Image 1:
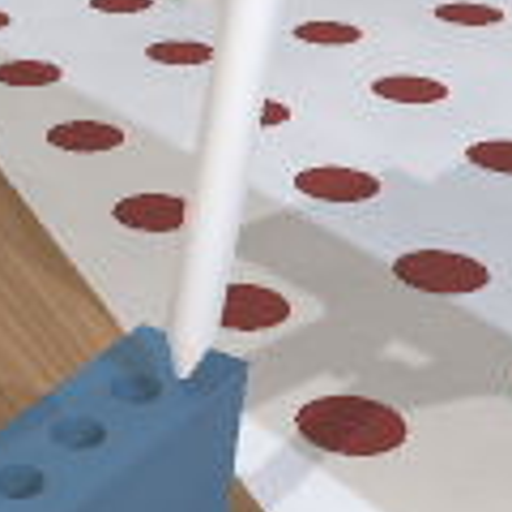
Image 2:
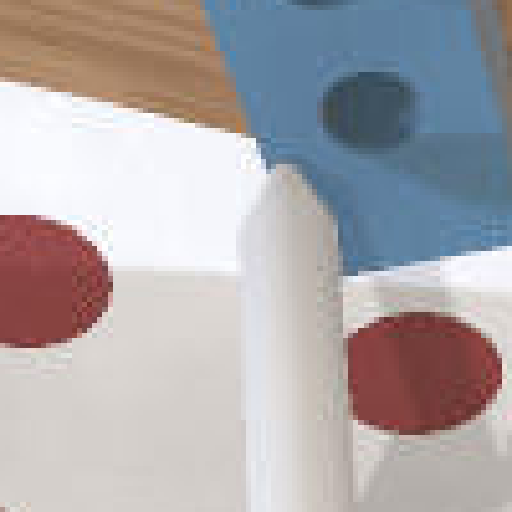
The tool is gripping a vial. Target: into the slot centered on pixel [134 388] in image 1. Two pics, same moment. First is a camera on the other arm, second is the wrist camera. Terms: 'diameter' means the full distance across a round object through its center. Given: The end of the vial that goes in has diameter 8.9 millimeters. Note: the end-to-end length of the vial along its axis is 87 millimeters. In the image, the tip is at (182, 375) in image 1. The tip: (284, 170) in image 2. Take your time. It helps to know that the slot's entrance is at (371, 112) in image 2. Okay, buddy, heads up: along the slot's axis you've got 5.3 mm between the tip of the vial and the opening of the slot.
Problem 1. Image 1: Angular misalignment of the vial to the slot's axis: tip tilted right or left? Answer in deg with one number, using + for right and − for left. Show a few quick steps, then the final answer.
Tip at (182, 375)
50 mm back along its center line: (242, 56)
If it were straight, that would be at (216, 68)
The difference has a component of 26.1 px right
At about 6.97 px/mm, that's 26.1 / 6.97 = 3.7 mm
Its back end leans asin(3.7 / 50) = 4° that way, so its tip points left
Answer: -4

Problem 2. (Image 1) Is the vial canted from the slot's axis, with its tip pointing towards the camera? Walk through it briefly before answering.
If it were straight, the vial would be seen about 59° from end-on
It's seen about 68° from end-on
Its back end leans 68 - 59 = 9° away from the camera, so its tip points towards the camera
Answer: yes

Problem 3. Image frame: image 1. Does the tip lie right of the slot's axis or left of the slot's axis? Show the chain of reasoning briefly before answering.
Tip at (182, 375), slot at (134, 388)
Gap along the axis ≈ 5.3 mm
Pushed straight in, it lands at (179, 402)
Its miss has a component of 45.6 px right
Scale that way ≈ 5.83 px/mm
Offset = 45.6 / 5.83 = 7.8 mm
Answer: right

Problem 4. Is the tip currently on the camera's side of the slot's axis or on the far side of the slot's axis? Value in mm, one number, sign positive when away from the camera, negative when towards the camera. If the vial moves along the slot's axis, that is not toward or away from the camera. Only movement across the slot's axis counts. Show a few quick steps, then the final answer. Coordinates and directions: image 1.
Image 1: tip at (182, 375), slot at (134, 388)
Image 2: tip at (284, 170), slot at (371, 112)
Let g be the gap along the axis, d the offset away from image 1's camera, and s the offset to the right in image 1
s ≈ 7.8 mm
In image 1 it looks 2.6 mm out along the axis: 0.85 g + 0.52 d - 0.01 s = 2.6
In image 2 it looks -8.1 mm across the axis (right is positive): 0.68 d - 0.73 s = -8.1
Solving: g = 5.3 mm, d = -3.5 mm
Answer: -3.5
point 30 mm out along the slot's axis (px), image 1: (148, 223)
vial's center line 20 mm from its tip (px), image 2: (293, 334)
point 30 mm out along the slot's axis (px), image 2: (377, 319)
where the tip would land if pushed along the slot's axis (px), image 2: (285, 138)

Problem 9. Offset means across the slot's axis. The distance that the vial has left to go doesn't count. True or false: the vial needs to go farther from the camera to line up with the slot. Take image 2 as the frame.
False

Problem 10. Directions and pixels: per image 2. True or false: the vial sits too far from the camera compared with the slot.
True

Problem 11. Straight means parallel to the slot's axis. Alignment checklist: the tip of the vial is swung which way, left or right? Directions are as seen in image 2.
left

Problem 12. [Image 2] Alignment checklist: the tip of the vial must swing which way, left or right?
right
